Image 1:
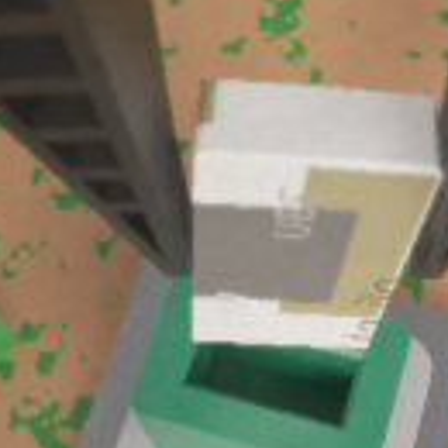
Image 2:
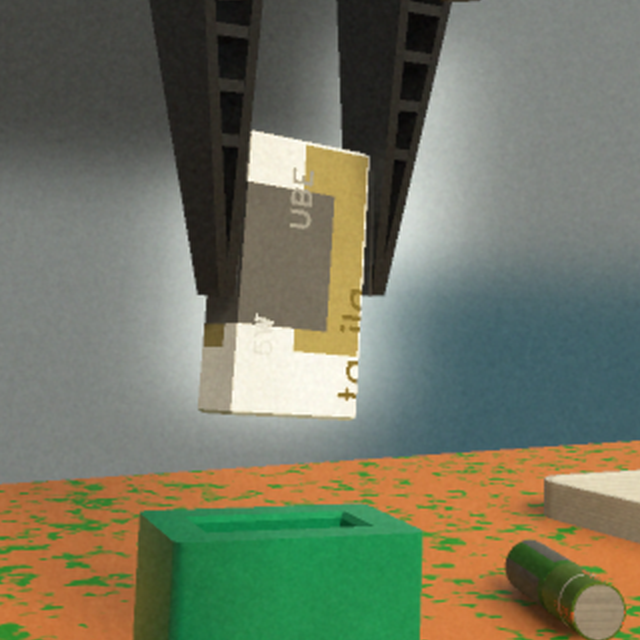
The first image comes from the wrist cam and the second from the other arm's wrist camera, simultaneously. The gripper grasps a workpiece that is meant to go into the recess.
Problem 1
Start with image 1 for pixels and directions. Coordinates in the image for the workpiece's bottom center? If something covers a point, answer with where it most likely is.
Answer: (280, 313)
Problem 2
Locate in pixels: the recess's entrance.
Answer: (272, 368)
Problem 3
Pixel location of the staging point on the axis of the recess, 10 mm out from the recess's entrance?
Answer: (272, 348)
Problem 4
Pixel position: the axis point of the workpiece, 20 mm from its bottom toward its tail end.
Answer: (293, 248)
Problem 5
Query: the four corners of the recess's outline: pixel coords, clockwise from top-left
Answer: (206, 314), (360, 357), (341, 424), (184, 379)
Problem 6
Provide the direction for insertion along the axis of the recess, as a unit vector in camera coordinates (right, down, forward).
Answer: [-0.04, 0.30, 0.95]
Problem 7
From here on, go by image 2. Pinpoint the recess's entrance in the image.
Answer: (279, 521)
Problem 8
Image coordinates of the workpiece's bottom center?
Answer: (277, 416)
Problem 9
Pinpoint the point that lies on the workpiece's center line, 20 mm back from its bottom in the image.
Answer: (285, 300)
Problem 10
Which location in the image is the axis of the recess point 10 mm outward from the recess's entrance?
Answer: (281, 460)
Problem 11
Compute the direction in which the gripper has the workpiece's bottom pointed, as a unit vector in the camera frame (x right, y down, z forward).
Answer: [-0.06, 0.98, -0.21]
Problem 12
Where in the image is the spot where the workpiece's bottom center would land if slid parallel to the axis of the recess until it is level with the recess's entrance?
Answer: (273, 517)
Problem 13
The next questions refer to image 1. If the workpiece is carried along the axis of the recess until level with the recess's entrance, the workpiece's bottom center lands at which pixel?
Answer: (278, 349)
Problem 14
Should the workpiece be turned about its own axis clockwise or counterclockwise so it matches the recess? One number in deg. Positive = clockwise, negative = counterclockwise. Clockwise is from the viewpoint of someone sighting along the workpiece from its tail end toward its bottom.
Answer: +15
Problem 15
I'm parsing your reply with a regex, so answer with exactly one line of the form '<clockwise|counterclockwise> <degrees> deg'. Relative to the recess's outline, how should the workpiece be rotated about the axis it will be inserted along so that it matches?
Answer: clockwise 15 deg
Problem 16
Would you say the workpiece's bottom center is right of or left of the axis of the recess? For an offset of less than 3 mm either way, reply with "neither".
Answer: neither
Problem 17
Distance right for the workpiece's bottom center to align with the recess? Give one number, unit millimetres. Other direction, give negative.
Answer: -1.0
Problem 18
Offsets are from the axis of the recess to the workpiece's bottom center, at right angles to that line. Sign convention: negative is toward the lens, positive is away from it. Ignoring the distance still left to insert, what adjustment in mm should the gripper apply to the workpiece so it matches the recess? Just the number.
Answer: -3.3
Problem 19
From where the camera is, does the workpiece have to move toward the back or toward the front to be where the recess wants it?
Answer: front
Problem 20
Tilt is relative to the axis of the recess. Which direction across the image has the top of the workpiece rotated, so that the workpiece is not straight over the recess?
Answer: Right
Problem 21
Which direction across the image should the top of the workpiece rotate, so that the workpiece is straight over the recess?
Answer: Left
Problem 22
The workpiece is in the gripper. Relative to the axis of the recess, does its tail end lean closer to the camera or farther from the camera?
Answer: Farther
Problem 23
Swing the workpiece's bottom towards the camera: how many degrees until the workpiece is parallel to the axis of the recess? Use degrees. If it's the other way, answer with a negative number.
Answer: -4
